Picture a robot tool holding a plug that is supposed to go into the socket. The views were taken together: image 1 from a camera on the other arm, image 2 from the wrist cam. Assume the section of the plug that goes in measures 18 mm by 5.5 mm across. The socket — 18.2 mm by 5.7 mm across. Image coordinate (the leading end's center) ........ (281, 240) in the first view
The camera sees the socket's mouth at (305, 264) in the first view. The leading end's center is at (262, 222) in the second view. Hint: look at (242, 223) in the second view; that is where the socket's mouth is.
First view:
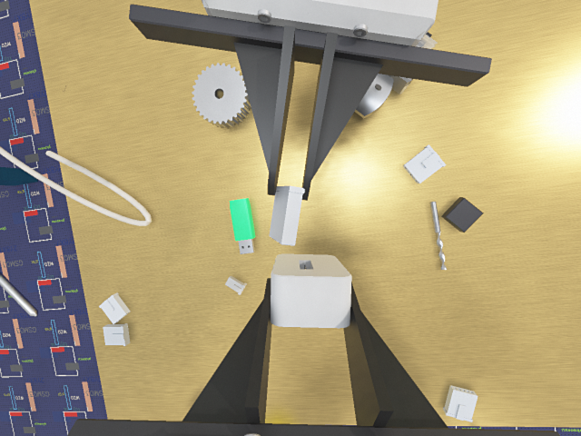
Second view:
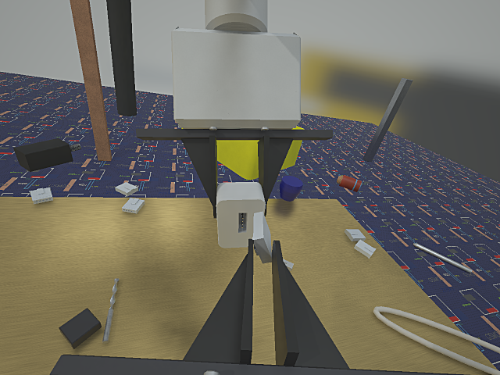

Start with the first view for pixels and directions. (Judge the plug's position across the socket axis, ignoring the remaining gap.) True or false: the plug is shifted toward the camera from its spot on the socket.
True
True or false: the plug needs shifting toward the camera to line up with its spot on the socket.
False
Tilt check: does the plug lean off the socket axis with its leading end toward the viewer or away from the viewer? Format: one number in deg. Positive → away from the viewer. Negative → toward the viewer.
0.5
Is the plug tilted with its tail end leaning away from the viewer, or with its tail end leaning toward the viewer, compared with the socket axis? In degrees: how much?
0.5 degrees toward
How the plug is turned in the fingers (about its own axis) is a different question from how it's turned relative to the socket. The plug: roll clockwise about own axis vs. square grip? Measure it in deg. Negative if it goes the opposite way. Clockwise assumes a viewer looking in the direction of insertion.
-19.7
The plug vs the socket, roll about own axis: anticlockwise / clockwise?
Anticlockwise
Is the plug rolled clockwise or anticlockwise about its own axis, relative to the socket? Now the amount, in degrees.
19.7 degrees anticlockwise
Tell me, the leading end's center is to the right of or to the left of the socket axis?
Left
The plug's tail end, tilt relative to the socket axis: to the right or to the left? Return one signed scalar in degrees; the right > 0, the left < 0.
7.1
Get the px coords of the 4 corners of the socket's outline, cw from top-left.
(298, 260), (310, 260), (313, 269), (300, 269)
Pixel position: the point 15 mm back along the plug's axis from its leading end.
(286, 204)
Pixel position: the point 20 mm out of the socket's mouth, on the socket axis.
(306, 220)
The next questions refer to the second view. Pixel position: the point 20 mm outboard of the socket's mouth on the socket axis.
(245, 246)
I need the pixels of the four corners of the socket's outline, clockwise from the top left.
(238, 212), (247, 212), (246, 232), (238, 232)
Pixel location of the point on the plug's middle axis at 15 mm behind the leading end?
(262, 241)
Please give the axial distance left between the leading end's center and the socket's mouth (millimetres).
12
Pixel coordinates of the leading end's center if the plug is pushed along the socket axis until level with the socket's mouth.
(259, 210)
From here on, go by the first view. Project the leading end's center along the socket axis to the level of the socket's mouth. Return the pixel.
(280, 269)
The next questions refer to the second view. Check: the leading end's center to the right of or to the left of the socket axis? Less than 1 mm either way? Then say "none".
Right
